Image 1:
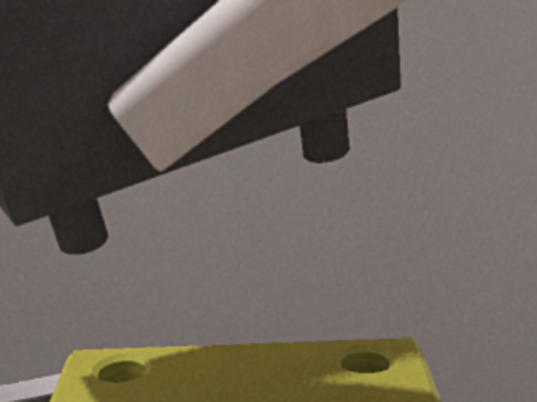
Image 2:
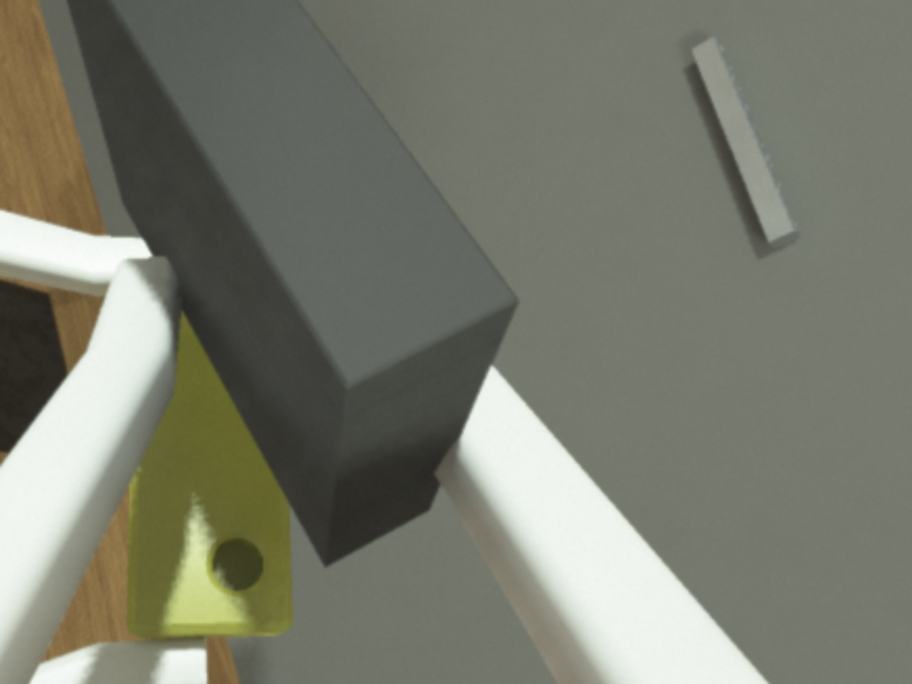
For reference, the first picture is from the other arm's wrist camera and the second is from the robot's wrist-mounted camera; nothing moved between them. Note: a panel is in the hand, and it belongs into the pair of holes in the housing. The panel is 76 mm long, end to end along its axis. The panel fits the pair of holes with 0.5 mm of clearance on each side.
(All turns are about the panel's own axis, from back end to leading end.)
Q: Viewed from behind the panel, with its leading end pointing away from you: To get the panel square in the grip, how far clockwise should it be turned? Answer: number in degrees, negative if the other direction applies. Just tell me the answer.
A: 26.5
